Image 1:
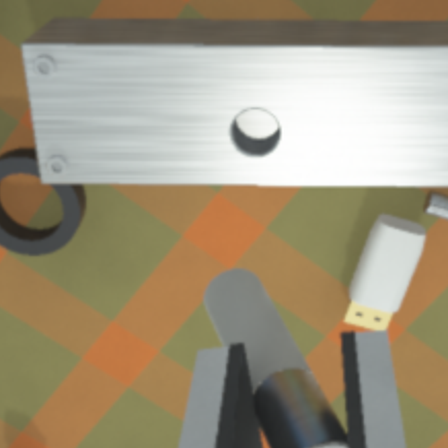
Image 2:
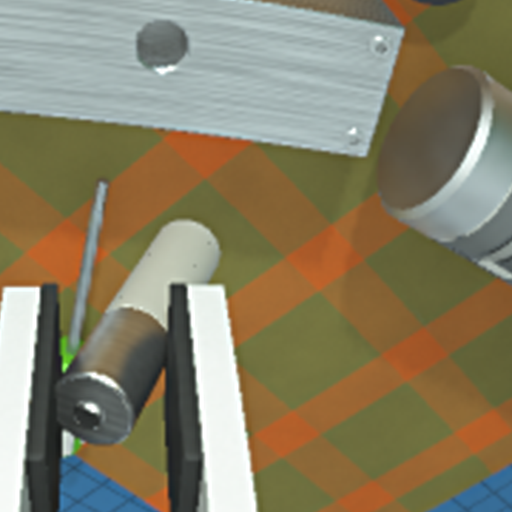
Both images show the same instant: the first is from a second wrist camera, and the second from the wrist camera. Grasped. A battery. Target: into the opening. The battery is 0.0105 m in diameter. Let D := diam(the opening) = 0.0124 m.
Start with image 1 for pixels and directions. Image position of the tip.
[232, 293]
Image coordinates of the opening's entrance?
[255, 133]
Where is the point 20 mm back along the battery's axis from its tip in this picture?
[268, 363]
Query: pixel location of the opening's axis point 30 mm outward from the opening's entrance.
[249, 175]
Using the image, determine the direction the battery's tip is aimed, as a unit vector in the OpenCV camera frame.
[-0.34, -0.52, 0.78]
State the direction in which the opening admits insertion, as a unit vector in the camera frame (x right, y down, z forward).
[0.00, -0.46, 0.89]
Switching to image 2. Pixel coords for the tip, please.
[188, 249]
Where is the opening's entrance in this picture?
[162, 45]
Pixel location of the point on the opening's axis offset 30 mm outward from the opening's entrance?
[169, 99]
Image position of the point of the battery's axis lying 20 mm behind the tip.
[151, 311]
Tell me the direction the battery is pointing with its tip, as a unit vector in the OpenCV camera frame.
[0.34, -0.49, 0.80]
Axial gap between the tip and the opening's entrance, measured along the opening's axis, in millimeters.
84.8 mm
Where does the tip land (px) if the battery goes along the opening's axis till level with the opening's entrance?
[161, 44]
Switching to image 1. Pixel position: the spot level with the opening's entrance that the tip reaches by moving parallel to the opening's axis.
[256, 134]
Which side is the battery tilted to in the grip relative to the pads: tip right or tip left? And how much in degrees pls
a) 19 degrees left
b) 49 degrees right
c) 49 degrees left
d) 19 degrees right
a
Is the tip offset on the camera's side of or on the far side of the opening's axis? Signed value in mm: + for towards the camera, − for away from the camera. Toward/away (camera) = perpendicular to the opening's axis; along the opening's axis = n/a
-0.2
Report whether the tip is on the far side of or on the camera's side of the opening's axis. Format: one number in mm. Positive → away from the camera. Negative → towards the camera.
0.2
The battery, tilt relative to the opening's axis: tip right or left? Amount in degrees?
21 degrees left
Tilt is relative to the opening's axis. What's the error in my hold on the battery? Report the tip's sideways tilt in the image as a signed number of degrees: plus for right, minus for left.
-21°
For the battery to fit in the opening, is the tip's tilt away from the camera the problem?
No
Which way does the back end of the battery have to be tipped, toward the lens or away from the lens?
Toward the lens
